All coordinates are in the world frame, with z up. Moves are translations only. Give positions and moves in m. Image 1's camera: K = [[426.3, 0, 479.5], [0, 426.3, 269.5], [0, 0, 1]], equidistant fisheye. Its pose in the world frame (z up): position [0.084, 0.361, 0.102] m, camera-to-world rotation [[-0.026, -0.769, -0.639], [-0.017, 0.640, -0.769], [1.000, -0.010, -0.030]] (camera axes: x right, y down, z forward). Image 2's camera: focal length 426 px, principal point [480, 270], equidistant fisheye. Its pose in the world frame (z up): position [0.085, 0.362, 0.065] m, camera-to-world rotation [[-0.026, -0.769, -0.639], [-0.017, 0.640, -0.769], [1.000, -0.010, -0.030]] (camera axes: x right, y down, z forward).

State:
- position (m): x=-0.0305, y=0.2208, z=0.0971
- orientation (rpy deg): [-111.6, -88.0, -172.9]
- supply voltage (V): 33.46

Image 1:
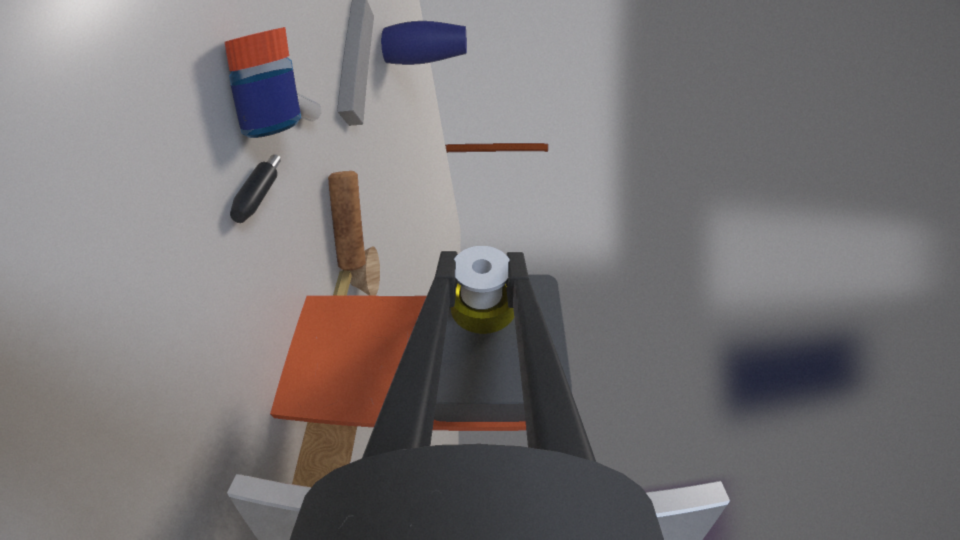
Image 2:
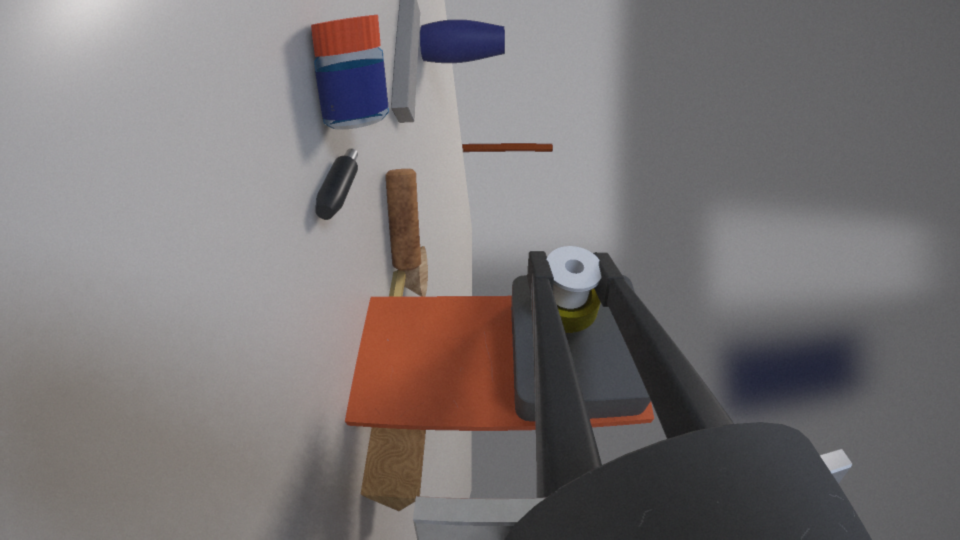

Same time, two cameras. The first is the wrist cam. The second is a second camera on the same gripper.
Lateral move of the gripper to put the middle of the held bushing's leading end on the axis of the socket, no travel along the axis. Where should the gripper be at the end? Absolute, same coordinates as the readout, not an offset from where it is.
x=-0.0303, y=0.2193, z=0.0978
